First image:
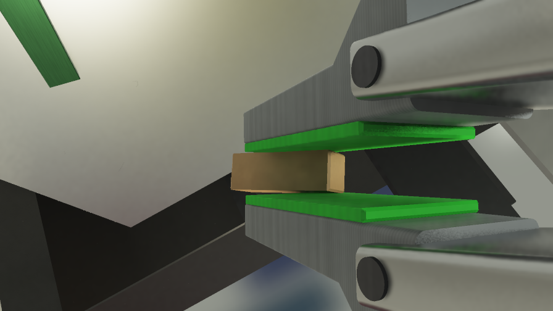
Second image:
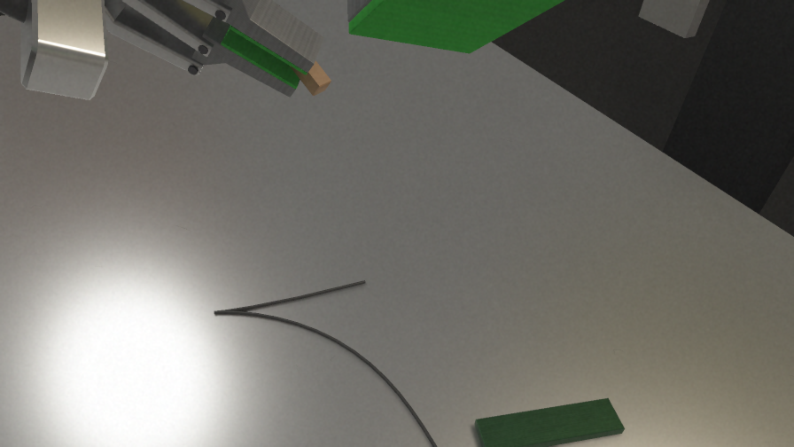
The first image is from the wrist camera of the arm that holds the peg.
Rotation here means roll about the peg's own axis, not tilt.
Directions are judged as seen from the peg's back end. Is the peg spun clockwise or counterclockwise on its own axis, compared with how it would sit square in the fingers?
clockwise
